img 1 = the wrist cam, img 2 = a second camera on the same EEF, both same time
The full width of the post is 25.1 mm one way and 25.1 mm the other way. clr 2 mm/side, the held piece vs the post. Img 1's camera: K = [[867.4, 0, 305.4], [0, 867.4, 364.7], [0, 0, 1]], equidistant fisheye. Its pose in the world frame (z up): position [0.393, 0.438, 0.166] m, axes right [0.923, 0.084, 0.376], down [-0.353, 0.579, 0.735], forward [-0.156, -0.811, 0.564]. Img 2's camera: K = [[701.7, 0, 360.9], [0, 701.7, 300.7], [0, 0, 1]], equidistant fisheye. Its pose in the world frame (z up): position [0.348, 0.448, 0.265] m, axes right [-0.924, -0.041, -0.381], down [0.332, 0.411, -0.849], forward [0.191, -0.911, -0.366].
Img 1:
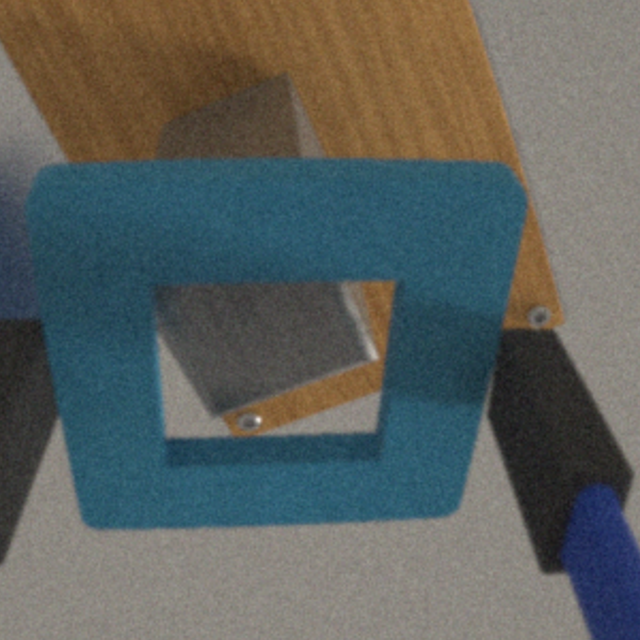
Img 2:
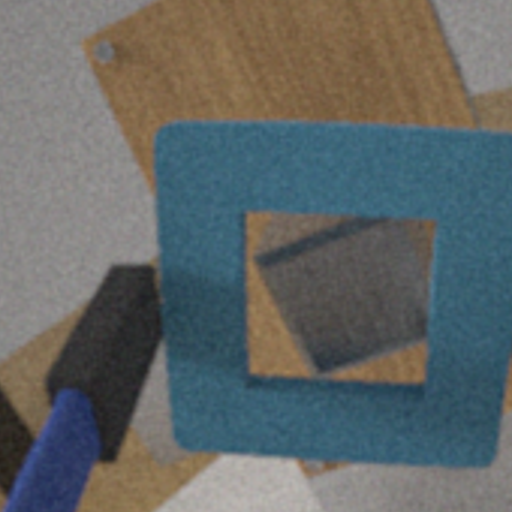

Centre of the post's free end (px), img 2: (351, 301)
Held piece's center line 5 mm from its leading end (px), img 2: (335, 307)
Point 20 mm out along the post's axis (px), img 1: (261, 429)
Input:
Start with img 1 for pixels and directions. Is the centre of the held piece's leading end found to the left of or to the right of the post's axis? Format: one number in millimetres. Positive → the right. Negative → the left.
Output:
1.9
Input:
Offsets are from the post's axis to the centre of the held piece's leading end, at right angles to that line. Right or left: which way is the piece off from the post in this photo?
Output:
It's off to the right.
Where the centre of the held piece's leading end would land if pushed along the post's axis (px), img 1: (272, 341)
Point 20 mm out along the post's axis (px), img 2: (345, 361)
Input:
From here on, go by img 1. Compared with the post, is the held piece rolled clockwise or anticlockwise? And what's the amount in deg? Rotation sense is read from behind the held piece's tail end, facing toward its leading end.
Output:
24.3 deg clockwise
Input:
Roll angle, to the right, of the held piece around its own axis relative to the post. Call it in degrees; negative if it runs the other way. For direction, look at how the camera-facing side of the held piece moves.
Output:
24.3
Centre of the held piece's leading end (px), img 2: (338, 296)
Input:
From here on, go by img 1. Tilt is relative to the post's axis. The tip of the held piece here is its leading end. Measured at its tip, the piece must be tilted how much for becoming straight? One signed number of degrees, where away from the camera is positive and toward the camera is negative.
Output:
+3.5°
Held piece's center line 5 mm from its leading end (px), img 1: (275, 378)
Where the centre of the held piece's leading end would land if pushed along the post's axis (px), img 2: (338, 290)
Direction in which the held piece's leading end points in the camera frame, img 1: [-0.09, -0.63, 0.77]
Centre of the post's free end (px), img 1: (257, 329)
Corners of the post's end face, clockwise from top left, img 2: (265, 268), (387, 221), (433, 334), (318, 374)
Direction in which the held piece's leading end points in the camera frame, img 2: [0.05, -0.35, 0.94]
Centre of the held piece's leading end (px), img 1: (273, 352)
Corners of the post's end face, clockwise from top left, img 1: (146, 295), (301, 232), (361, 361), (218, 414)
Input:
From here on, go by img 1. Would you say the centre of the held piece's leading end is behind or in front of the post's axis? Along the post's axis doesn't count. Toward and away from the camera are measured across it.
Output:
Behind
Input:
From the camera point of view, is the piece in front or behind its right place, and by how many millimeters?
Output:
Behind, 2.1 mm
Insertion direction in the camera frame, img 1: [-0.07, -0.59, 0.81]
